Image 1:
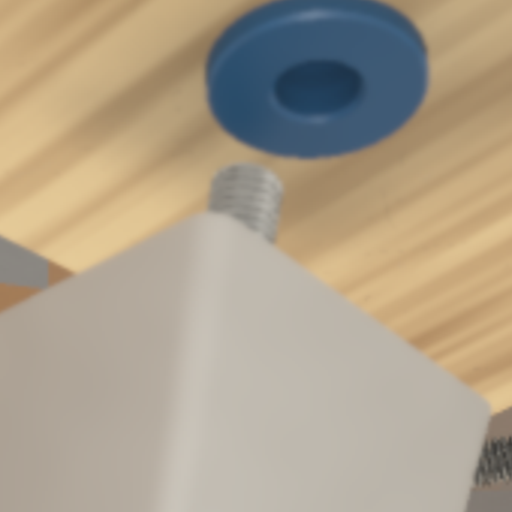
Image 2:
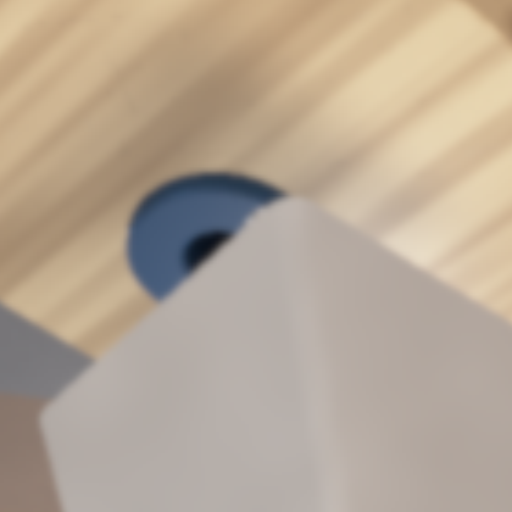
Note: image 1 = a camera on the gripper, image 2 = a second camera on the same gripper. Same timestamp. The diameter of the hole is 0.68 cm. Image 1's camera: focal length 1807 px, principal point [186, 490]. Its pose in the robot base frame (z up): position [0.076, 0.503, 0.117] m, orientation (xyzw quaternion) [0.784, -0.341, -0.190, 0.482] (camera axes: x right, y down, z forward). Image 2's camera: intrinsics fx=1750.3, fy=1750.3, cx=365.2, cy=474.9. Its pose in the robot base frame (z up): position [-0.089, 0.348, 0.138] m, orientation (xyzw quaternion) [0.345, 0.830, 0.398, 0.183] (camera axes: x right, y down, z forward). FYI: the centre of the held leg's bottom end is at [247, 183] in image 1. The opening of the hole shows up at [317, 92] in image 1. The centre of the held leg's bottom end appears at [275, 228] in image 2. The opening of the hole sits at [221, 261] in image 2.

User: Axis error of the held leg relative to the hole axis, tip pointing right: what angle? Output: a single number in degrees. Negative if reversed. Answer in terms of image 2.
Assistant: -10.0

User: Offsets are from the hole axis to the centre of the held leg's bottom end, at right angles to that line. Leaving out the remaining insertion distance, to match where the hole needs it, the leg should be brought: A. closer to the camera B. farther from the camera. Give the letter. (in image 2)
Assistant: B

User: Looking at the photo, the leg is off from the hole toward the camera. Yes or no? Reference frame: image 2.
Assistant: Yes

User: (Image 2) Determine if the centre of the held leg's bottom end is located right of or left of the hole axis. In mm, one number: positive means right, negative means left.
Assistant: 5

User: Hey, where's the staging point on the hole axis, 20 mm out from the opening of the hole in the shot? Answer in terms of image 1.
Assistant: [335, 304]

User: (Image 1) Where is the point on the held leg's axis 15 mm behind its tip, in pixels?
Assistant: [222, 337]

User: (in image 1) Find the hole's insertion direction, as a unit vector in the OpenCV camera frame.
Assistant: [-0.03, -0.89, 0.46]

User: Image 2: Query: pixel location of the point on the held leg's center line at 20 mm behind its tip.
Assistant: [304, 400]

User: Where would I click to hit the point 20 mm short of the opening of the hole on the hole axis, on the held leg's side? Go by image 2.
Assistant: [202, 428]

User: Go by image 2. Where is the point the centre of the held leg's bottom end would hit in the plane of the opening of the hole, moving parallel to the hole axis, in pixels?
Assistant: [278, 203]

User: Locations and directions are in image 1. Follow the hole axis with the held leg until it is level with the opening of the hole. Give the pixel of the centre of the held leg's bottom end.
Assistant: [245, 152]

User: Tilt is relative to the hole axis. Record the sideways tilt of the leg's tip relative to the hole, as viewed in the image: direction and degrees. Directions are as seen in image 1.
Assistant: Right, 10.0°

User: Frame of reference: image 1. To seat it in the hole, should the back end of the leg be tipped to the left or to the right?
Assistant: right
